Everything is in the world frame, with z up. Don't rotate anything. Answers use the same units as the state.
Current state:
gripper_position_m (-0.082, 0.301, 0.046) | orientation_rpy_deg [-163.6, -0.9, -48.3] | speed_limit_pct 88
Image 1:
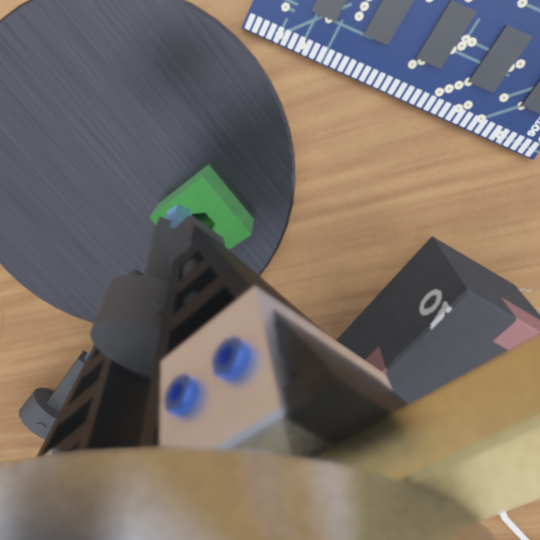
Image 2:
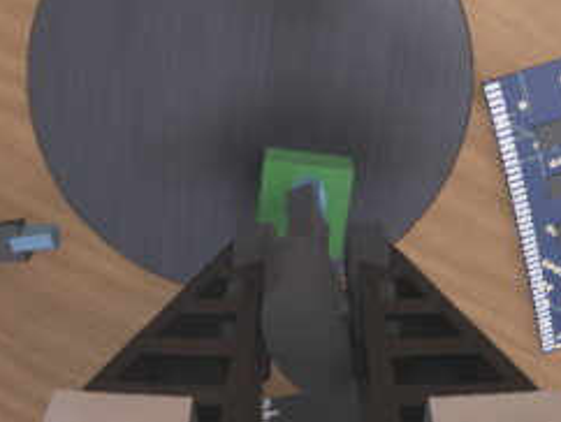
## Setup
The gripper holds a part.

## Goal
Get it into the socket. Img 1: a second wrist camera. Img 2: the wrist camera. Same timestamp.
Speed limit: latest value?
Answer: 88%
